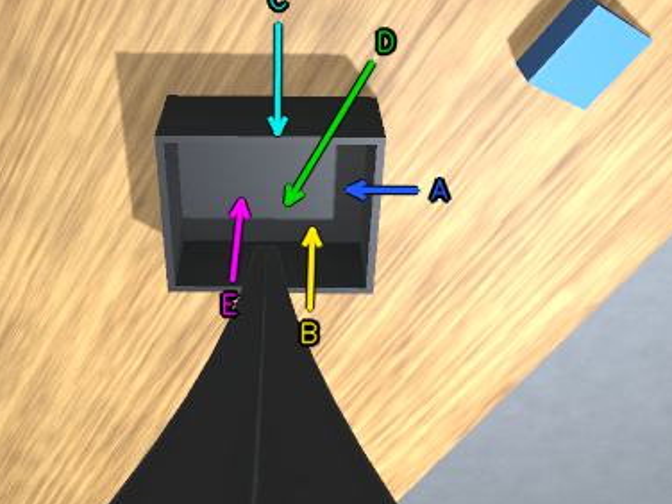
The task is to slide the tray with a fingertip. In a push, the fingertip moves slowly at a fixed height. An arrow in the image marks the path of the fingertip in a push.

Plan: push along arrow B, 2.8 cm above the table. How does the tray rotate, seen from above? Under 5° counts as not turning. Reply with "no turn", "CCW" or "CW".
CCW
